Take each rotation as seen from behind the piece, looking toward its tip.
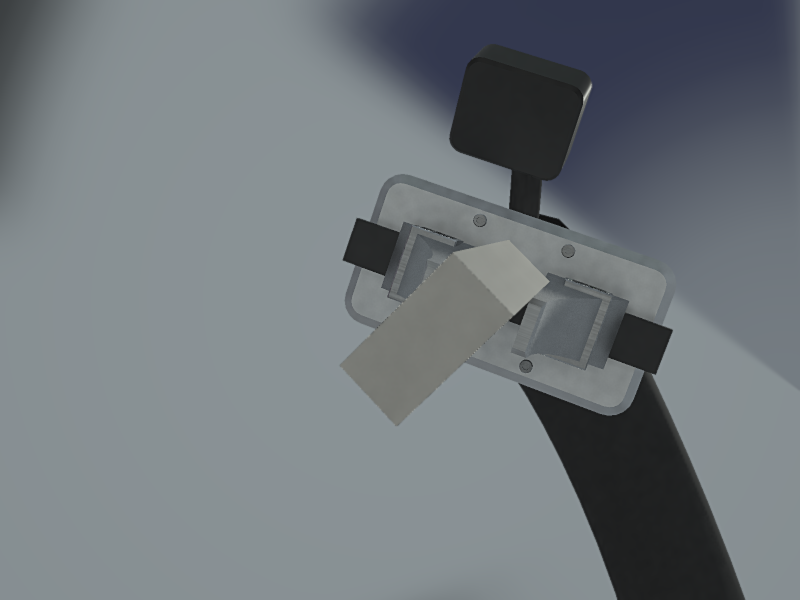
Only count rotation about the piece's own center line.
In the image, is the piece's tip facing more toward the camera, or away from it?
toward

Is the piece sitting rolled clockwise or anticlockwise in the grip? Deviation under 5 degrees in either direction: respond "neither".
anticlockwise
